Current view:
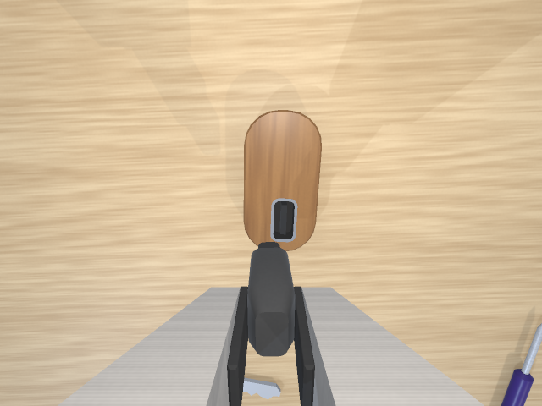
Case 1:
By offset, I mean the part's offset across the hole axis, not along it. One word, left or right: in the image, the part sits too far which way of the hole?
left

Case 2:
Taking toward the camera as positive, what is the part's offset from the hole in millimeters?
-8 mm
